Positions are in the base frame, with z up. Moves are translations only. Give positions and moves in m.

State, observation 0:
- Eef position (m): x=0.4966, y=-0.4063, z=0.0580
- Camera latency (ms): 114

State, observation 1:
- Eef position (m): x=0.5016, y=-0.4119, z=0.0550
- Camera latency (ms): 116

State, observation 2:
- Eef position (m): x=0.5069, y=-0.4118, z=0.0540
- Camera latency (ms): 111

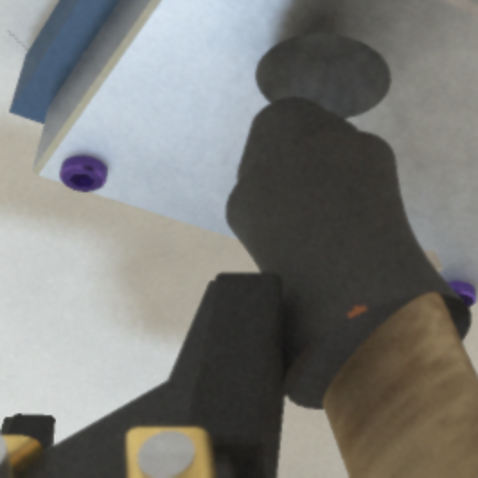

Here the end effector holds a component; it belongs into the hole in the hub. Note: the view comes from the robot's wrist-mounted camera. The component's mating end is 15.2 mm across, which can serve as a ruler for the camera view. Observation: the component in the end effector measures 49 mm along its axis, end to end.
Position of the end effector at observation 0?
x=0.4966, y=-0.4063, z=0.0580
